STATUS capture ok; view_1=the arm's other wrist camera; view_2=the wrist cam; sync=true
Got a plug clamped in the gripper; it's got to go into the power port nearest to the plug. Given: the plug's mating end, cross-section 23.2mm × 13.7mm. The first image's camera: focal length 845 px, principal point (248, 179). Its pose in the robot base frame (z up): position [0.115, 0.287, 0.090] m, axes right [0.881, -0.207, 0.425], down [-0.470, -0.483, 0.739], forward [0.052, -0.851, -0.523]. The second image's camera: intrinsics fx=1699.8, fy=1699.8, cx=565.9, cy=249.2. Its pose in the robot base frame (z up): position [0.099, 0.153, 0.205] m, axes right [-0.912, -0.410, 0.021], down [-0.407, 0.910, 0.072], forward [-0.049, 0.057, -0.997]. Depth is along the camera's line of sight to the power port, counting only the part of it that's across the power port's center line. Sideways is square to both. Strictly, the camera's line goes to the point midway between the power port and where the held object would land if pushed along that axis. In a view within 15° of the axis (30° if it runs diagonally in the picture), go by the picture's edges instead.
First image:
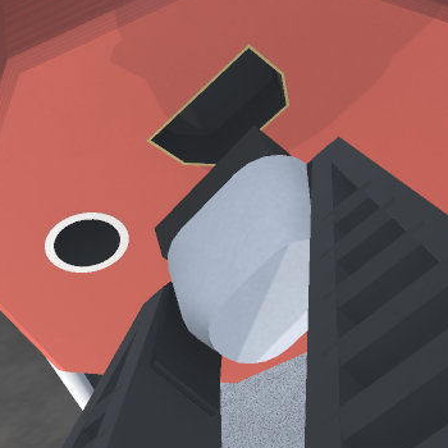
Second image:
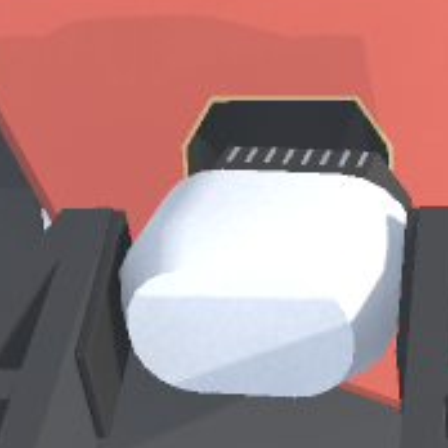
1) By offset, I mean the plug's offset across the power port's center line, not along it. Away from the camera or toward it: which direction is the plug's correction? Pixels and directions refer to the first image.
Toward the camera.
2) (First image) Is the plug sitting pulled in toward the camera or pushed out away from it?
Pushed out away from the camera, 2 mm.
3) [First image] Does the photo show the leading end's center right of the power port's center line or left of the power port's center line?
Left
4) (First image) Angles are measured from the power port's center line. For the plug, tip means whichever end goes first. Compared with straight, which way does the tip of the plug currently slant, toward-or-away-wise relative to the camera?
Away from the camera
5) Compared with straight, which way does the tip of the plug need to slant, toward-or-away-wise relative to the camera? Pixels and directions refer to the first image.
Toward the camera
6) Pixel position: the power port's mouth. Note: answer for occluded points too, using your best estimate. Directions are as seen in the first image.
(226, 115)
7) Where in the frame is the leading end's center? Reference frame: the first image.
(233, 199)
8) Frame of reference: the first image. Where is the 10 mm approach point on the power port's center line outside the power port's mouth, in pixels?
(240, 151)
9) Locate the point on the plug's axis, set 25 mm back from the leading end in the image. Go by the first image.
(275, 293)
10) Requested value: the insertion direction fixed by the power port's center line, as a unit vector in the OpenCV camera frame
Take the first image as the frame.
[-0.25, -0.64, 0.73]
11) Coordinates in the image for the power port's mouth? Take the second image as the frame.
(287, 158)
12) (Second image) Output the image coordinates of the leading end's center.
(307, 205)
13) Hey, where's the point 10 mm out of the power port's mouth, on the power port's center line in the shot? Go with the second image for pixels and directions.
(276, 185)
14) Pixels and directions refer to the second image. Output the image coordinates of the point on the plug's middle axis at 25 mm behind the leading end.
(246, 322)
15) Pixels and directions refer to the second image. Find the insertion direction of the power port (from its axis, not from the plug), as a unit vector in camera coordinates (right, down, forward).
[-0.02, -0.35, 0.94]
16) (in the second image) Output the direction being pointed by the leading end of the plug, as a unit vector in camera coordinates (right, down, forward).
[0.10, -0.47, 0.88]
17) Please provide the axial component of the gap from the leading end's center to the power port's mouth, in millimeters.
18 mm
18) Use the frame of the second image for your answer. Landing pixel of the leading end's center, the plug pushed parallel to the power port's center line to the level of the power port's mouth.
(325, 156)
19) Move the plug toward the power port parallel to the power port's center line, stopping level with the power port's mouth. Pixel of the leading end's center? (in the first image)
(209, 132)
